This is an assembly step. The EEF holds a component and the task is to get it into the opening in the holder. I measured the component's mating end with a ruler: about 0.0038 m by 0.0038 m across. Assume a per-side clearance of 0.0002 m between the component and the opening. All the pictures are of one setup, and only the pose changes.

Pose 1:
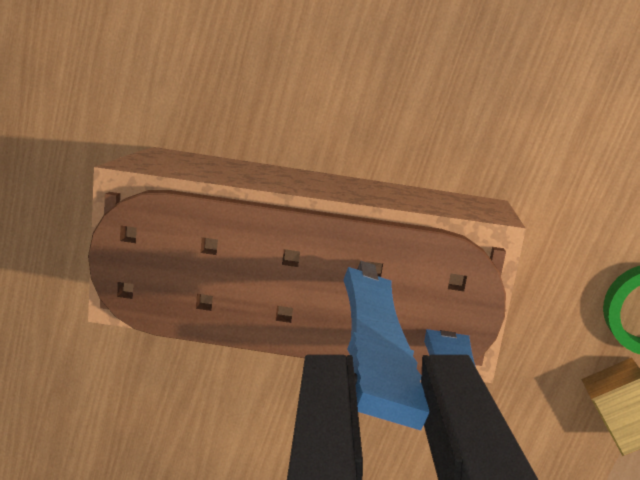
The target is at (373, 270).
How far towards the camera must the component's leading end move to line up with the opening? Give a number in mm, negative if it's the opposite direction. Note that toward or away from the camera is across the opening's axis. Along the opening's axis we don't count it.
-0.3
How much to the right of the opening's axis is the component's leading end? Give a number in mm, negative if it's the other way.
-2.1
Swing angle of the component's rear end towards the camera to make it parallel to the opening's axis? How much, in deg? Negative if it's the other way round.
+2.8
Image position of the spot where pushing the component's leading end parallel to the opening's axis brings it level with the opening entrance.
(365, 268)

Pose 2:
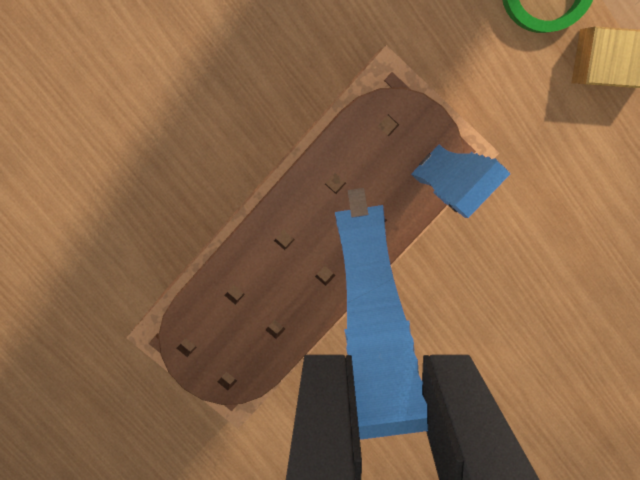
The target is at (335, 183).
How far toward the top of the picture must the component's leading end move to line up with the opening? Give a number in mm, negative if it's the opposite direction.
0.0
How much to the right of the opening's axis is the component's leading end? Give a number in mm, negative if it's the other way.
+4.2
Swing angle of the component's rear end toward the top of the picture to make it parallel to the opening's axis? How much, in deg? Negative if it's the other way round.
+27.1
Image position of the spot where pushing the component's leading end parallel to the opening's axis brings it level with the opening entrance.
(350, 183)

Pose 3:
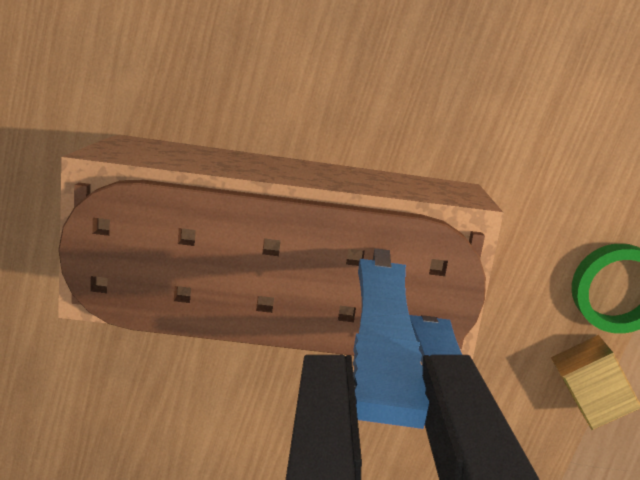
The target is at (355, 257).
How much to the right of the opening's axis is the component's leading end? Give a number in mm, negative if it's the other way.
+6.3
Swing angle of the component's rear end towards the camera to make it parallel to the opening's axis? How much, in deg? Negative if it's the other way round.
+4.0
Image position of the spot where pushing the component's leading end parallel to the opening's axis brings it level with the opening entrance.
(380, 255)

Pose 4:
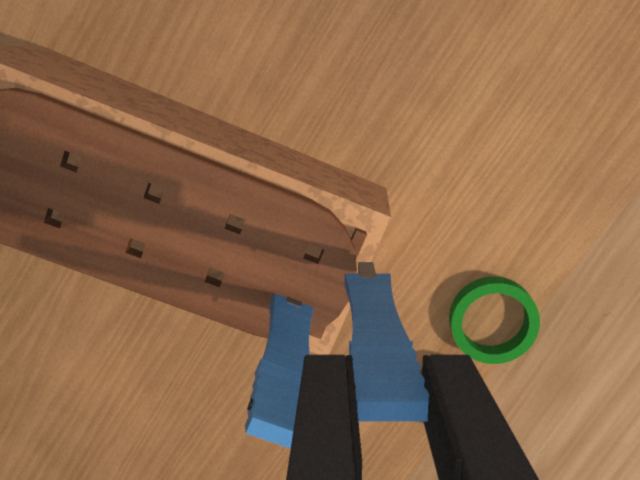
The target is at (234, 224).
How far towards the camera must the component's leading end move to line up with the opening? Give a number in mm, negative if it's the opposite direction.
+8.1
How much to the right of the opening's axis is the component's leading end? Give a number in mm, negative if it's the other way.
+33.4
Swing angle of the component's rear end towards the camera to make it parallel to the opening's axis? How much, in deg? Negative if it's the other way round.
0.0
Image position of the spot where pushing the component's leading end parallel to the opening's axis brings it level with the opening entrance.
(364, 266)

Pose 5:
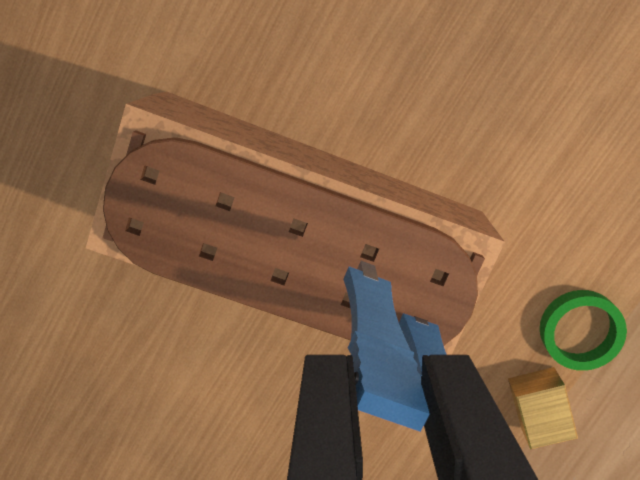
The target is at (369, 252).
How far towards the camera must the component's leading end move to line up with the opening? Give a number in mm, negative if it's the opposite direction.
-2.0
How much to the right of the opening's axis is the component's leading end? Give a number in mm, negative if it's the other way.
-2.1
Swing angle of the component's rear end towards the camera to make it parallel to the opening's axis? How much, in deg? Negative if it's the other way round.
+0.3
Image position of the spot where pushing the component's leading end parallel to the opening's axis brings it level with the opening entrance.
(360, 247)

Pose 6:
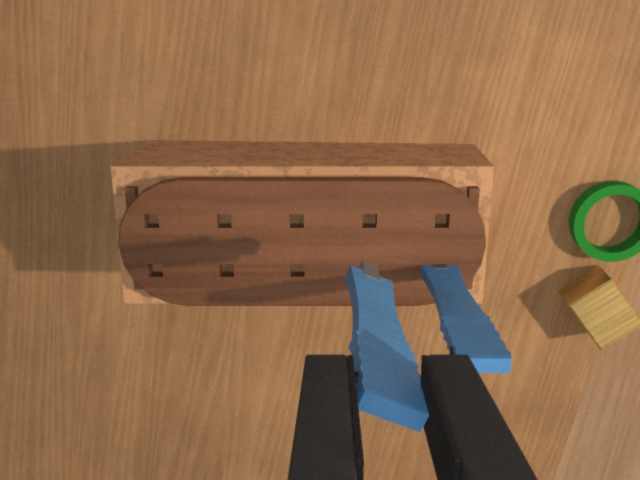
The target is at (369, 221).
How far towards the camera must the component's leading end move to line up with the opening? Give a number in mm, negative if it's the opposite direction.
+3.2
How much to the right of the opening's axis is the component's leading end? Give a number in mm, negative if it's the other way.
-3.5
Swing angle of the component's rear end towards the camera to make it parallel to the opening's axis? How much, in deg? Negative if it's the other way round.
-0.5
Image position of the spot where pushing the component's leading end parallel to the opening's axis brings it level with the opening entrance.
(360, 233)

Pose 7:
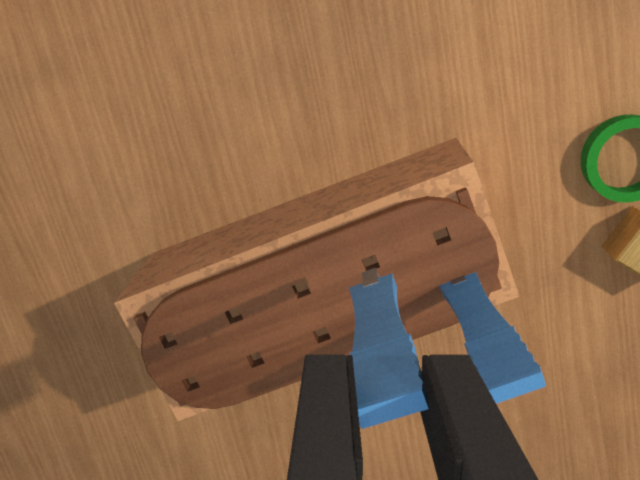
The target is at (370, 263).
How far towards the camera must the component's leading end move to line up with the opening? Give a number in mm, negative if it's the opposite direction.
-3.4
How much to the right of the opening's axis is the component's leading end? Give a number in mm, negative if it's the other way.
-0.6
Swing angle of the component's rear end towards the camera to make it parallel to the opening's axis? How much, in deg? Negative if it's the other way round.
-2.3
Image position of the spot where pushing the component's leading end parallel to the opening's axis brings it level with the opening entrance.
(366, 252)

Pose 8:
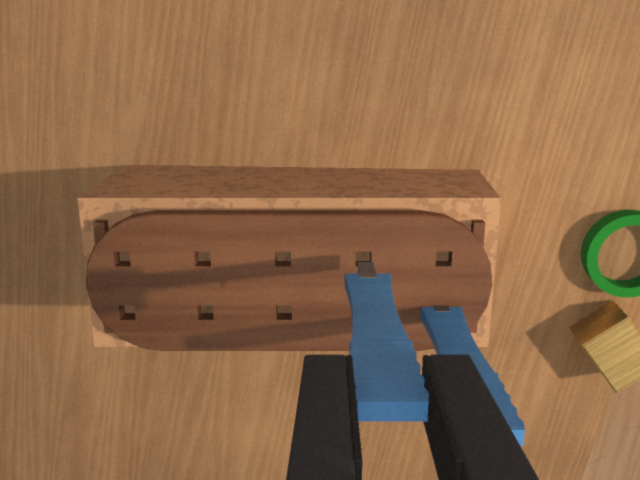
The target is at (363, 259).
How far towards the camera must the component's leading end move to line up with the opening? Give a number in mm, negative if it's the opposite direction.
0.0
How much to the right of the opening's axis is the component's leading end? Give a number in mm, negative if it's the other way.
0.0
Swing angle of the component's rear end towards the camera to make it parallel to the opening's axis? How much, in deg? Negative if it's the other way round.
0.0
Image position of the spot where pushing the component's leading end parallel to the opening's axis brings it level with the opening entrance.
(363, 259)
